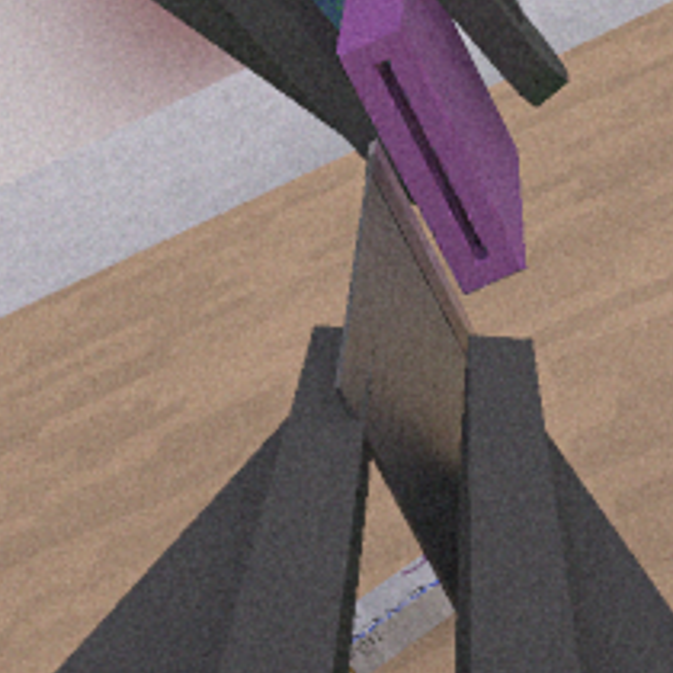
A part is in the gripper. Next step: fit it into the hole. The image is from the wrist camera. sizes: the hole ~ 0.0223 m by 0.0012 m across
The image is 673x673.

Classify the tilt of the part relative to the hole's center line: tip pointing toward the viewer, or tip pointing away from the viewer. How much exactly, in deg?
4 degrees away
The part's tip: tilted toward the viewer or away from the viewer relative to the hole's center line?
Away
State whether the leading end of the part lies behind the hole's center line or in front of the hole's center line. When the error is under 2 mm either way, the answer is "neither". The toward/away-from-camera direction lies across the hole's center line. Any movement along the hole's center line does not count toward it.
neither
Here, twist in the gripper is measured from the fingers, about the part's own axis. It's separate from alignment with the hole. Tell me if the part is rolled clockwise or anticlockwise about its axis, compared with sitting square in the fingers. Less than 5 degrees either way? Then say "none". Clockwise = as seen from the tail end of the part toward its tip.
Anticlockwise
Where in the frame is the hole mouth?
(433, 164)
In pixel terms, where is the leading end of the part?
(429, 249)
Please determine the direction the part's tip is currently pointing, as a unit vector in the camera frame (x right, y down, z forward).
[-0.01, -0.33, 0.95]
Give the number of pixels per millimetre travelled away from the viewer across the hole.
9.8
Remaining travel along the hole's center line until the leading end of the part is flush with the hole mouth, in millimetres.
21 mm
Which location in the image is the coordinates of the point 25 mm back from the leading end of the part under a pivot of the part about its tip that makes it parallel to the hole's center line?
(424, 378)
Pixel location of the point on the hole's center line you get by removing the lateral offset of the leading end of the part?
(430, 248)
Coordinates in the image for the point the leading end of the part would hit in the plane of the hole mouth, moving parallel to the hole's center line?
(432, 165)
